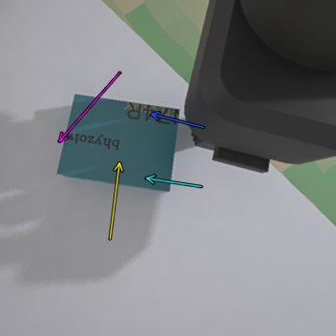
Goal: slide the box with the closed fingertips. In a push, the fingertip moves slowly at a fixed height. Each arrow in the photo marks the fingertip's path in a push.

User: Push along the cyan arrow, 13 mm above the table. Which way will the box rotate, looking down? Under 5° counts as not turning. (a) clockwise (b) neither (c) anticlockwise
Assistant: a
